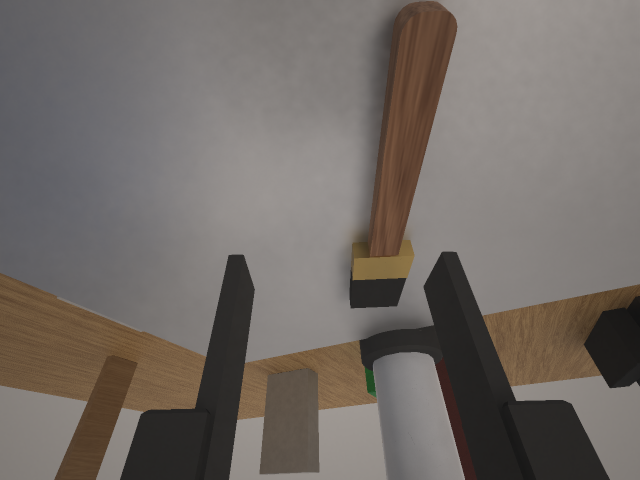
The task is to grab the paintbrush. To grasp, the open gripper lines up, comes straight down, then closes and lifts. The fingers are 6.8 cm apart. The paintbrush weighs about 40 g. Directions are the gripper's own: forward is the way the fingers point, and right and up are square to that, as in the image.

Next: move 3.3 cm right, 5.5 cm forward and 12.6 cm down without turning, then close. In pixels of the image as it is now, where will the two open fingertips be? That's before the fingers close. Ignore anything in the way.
[325, 299] and [407, 298]

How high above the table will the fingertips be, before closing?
0.5 cm

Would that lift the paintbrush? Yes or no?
Yes

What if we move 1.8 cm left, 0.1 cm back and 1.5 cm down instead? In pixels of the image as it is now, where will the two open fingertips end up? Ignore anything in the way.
[212, 292] and [377, 289]

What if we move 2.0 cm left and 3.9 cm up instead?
[150, 192] and [399, 189]

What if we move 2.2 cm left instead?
[191, 271] and [373, 268]

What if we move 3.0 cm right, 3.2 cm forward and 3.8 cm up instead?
[330, 132] and [523, 131]
